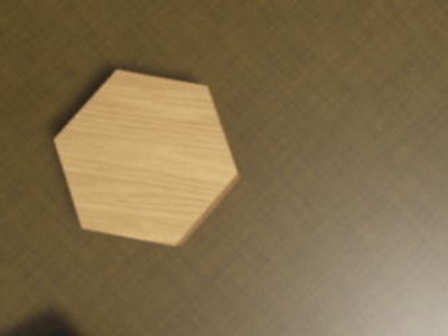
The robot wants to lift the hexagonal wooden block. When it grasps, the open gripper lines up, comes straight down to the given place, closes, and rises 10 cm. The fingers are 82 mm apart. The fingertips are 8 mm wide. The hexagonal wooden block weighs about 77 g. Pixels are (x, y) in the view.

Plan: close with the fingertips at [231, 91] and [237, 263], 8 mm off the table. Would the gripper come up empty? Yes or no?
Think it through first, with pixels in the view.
Way in: clear.
The fingers overlap it by 20 mm from their tips.
They meet a corner or a slope.
That's too steep for friction to hold.
Answer: Yes
